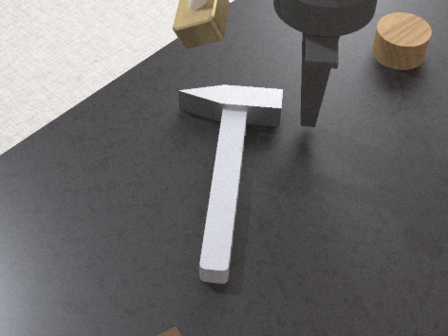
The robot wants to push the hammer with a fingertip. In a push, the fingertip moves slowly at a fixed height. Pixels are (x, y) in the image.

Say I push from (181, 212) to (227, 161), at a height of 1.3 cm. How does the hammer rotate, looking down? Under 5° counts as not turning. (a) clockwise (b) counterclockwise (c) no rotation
b
